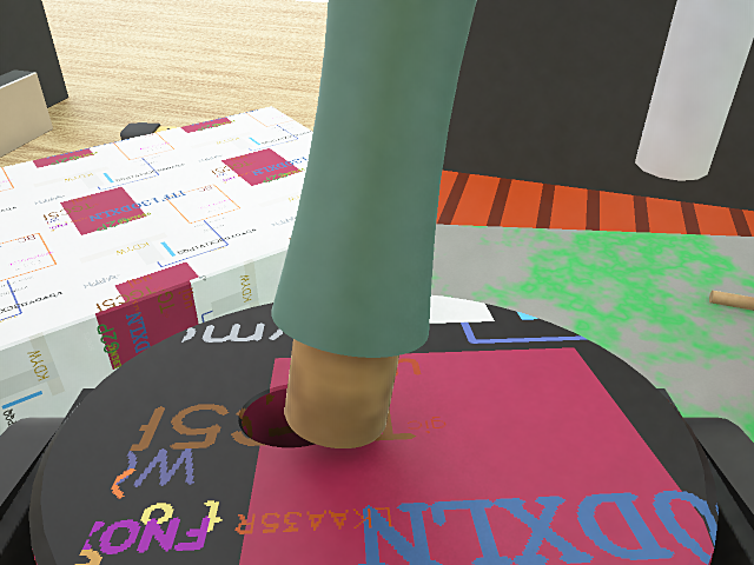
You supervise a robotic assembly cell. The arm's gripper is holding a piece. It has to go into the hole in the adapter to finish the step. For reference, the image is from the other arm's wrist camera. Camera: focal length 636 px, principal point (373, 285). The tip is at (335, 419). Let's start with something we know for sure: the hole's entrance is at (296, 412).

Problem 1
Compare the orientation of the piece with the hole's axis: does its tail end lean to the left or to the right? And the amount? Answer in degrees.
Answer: 10° right
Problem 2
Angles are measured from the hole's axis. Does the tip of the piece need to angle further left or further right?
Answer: Further right
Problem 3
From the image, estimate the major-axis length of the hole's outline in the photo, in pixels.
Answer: 109
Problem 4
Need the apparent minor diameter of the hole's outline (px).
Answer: 60
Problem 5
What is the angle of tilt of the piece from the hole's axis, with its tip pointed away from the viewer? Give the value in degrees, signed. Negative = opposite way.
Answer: 0
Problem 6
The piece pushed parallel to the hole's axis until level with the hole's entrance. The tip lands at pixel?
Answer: (335, 437)
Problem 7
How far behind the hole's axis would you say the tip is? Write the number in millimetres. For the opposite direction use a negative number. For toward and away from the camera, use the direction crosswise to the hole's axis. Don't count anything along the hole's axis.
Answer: -3.8
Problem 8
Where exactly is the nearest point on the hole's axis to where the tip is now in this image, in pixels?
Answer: (295, 394)
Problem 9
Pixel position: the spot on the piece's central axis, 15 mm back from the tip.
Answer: (365, 226)
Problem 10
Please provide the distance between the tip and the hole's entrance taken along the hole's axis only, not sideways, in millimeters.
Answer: 1.7
